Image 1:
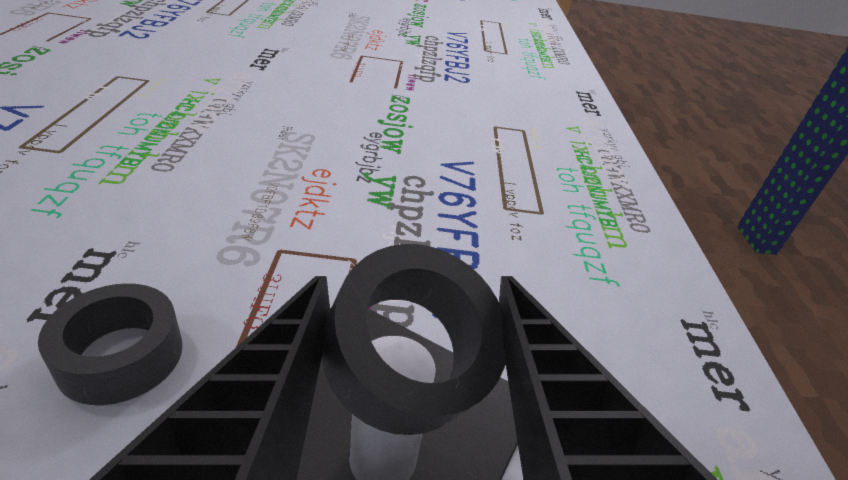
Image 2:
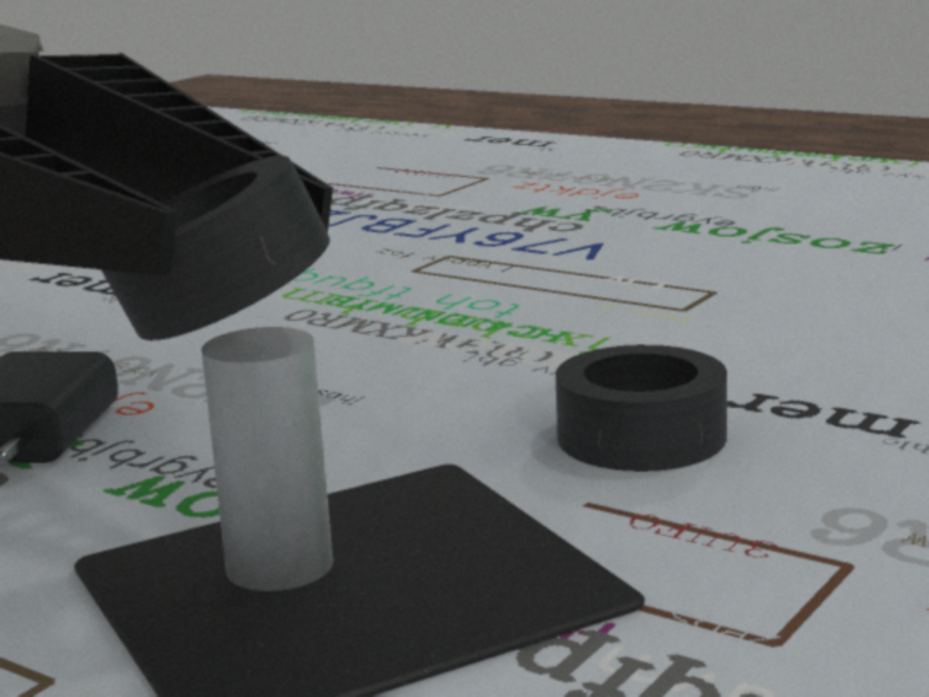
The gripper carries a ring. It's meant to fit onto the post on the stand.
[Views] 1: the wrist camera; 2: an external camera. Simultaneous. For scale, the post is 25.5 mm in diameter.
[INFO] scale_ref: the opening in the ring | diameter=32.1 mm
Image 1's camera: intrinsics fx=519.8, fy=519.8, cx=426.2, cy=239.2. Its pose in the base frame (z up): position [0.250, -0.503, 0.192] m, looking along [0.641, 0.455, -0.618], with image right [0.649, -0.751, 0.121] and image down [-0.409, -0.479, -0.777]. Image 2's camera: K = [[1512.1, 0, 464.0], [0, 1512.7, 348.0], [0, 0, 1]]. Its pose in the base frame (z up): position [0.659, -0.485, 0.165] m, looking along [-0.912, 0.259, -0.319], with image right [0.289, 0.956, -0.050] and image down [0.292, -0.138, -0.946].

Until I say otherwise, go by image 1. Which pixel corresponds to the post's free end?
(395,366)
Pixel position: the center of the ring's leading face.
(402,349)
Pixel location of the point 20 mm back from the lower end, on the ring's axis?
(425,322)
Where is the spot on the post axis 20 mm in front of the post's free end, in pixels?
(401,324)
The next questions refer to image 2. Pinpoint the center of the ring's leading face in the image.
(234,285)
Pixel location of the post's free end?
(257,344)
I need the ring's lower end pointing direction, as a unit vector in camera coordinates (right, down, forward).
[0.41, 0.85, 0.32]
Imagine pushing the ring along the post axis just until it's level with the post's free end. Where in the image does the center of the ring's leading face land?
(240,343)
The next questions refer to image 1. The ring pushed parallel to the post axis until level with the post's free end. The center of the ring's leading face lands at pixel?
(398,378)
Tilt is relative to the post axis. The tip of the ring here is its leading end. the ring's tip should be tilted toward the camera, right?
yes
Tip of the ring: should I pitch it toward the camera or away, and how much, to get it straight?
Toward, 16.5°
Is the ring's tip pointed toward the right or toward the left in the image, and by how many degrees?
Toward the left, 14.2°
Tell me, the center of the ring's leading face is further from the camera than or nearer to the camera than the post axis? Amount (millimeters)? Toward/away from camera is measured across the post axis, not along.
nearer, 4.0 mm
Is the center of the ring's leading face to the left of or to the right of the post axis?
right
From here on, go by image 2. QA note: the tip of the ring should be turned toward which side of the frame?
Left
